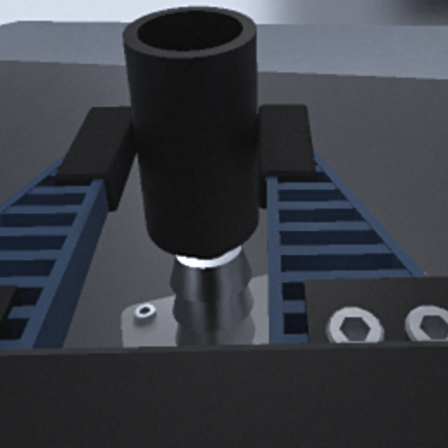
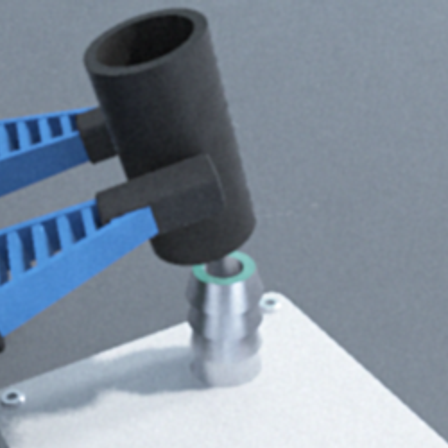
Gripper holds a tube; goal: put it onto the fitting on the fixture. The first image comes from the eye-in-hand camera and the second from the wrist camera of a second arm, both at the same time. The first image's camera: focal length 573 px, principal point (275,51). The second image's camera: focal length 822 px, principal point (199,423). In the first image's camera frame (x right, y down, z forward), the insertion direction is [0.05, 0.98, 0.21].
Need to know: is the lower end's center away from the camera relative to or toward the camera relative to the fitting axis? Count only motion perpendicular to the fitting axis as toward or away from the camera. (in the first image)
Toward
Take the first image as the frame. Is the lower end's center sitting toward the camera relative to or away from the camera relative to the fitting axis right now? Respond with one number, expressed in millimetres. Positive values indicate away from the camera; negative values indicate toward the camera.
-3.9
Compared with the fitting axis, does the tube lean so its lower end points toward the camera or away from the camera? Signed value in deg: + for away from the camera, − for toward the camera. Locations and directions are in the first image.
13
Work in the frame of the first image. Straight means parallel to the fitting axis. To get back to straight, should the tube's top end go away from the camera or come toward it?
Away
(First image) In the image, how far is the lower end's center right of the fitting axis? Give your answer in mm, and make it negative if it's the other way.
-0.6
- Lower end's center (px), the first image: (203,217)
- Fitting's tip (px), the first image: (209,248)
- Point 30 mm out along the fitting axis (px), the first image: (197,104)
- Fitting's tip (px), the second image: (223,267)
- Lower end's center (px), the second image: (203,231)
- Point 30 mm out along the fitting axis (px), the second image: (220,125)
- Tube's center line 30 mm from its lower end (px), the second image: (159,90)
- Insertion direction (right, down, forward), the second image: [0.04, 0.72, 0.69]
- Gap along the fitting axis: 8.9 mm
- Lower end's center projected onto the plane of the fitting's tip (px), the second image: (205,270)
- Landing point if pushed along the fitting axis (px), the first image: (206,259)
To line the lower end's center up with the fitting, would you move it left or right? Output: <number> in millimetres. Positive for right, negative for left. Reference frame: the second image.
3.8
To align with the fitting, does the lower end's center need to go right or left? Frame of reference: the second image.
Right
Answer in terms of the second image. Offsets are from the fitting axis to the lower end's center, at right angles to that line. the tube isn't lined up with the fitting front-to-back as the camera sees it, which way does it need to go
back, away from the camera
